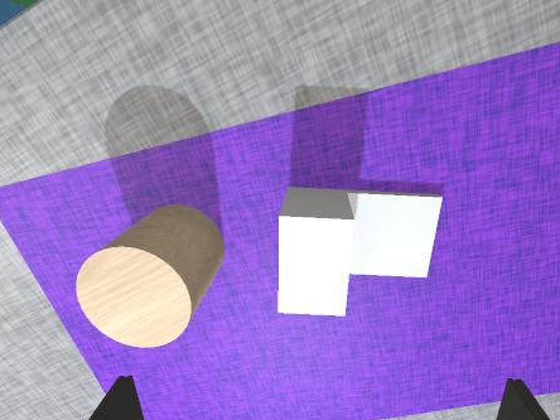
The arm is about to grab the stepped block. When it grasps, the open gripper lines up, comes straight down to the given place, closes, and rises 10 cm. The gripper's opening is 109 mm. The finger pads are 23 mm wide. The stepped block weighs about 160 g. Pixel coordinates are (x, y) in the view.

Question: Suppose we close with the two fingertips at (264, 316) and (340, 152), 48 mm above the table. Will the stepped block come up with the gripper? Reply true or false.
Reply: true
